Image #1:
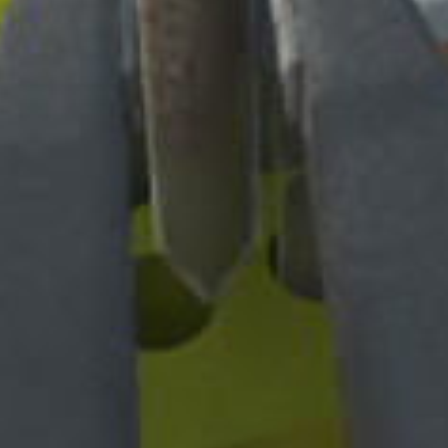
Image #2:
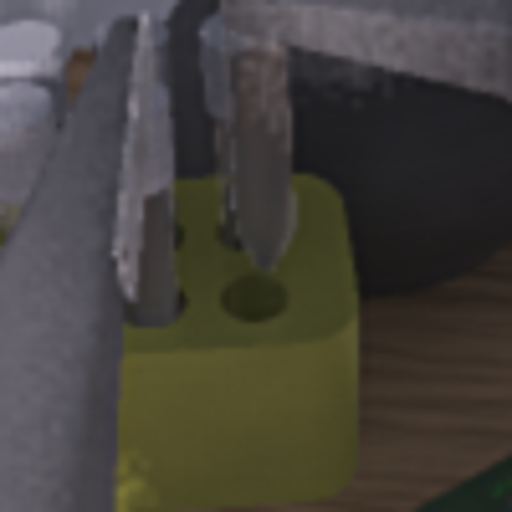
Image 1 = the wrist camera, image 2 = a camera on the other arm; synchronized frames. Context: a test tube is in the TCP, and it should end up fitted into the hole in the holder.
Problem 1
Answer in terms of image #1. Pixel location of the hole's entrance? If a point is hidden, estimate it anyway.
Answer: (157, 300)

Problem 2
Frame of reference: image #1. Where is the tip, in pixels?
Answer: (210, 293)

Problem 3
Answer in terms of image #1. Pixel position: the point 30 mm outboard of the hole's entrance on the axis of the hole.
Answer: (138, 67)

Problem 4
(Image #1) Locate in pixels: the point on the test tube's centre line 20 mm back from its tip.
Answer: (203, 141)

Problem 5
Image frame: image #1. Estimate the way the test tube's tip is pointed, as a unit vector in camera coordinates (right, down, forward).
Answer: [0.02, 0.79, 0.62]

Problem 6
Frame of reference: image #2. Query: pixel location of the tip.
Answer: (266, 268)

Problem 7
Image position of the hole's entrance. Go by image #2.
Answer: (254, 297)

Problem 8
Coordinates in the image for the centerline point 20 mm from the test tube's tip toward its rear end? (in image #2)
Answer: (262, 171)

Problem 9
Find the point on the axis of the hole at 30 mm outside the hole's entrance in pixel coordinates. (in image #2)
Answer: (246, 148)

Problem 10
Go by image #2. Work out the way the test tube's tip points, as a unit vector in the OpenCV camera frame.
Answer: [-0.03, 0.83, 0.56]

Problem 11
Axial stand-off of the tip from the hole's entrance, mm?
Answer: 1.9 mm

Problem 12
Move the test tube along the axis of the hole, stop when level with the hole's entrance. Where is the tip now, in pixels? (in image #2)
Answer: (267, 277)

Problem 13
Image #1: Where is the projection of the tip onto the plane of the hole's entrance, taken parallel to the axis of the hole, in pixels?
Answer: (211, 306)

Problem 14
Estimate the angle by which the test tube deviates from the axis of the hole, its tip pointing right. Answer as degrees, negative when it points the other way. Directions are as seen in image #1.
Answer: 0

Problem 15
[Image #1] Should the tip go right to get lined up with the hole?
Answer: no

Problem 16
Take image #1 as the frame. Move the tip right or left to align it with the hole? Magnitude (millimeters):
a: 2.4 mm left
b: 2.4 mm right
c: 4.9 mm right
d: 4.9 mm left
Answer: d

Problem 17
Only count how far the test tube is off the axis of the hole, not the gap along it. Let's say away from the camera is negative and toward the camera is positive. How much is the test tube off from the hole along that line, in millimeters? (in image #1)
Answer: +1.2 mm
